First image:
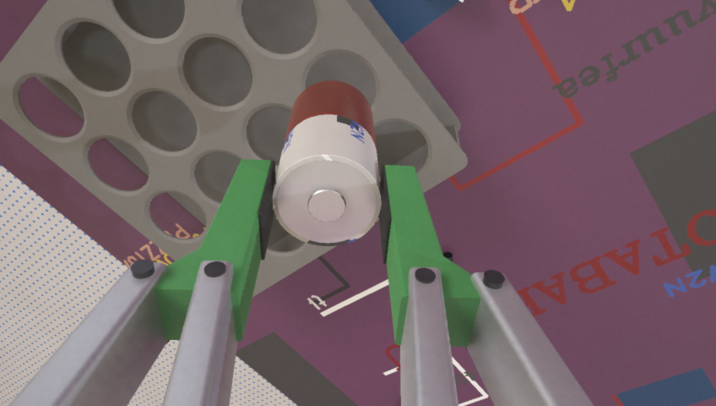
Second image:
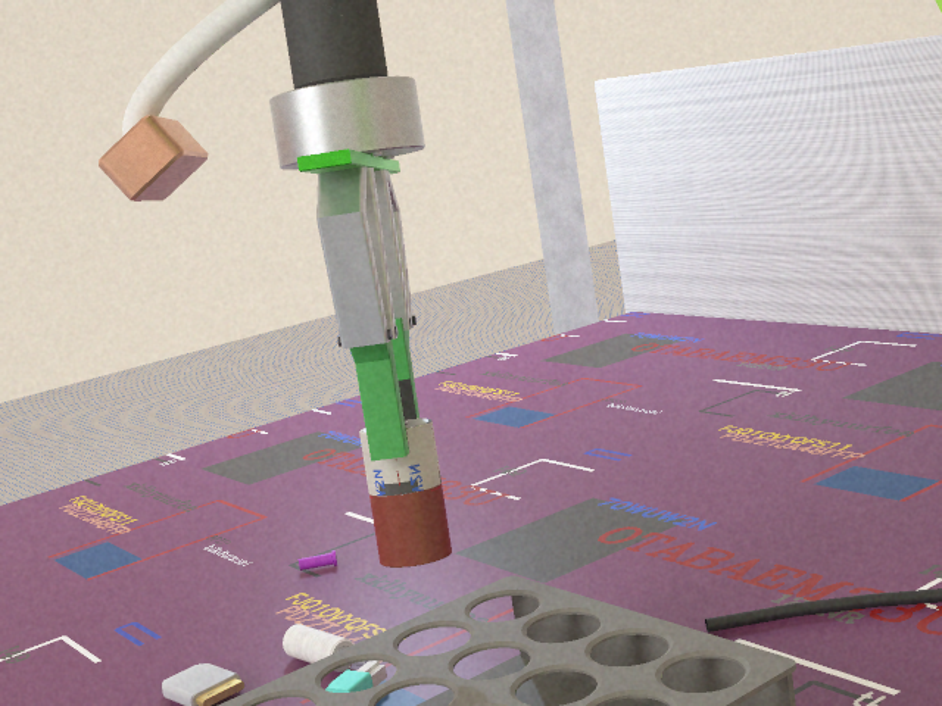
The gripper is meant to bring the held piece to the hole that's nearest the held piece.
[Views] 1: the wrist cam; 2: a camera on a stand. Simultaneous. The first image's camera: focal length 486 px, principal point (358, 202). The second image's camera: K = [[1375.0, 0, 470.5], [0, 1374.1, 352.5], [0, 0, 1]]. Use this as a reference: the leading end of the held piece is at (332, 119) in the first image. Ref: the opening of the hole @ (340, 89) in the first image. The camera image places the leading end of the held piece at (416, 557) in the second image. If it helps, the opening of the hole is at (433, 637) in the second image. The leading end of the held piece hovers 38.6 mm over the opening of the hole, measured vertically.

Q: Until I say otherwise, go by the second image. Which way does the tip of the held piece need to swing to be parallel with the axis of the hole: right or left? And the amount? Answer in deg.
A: Right, 1°
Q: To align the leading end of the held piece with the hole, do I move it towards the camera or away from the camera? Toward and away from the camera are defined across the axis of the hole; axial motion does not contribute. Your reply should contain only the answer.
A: Towards
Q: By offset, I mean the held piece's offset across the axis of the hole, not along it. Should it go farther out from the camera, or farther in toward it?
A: Farther in toward the camera, 2 mm.
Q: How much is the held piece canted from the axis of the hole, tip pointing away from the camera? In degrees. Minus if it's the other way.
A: -6
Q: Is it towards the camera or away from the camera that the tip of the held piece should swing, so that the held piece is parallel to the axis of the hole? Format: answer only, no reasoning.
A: Away
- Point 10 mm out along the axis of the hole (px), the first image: (337, 97)
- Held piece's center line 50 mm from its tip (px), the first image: (328, 184)
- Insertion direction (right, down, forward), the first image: [0.09, -0.55, 0.83]
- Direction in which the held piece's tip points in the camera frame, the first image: [-0.02, -0.56, 0.83]
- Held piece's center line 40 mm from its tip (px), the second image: (402, 471)
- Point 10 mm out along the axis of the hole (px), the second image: (430, 617)
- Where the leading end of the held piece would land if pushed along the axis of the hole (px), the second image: (430, 637)
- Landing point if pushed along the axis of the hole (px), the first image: (343, 86)
